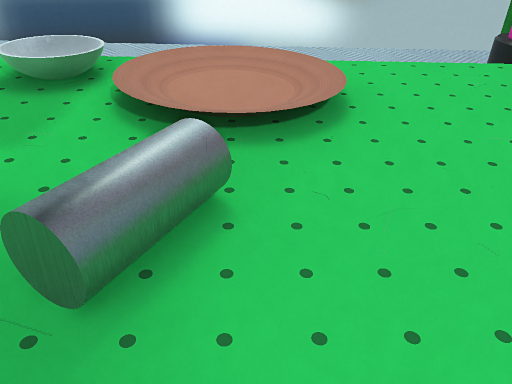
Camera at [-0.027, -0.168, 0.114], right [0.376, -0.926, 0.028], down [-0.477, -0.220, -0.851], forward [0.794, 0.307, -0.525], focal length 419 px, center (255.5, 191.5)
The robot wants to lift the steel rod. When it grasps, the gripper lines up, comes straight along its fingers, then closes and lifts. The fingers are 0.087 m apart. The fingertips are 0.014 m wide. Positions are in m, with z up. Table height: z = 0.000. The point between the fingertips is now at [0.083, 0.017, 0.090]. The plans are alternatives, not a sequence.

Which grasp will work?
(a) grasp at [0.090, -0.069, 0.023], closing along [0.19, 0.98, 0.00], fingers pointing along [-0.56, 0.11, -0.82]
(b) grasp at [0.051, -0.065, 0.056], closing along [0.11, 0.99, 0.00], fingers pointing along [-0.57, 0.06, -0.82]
(a)

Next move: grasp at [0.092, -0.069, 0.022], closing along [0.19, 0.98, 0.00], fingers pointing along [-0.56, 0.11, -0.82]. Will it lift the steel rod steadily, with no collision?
Yes.

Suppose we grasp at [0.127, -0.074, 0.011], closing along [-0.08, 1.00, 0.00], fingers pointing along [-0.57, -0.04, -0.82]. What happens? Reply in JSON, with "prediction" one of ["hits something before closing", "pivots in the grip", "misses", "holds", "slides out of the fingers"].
{"prediction": "pivots in the grip"}
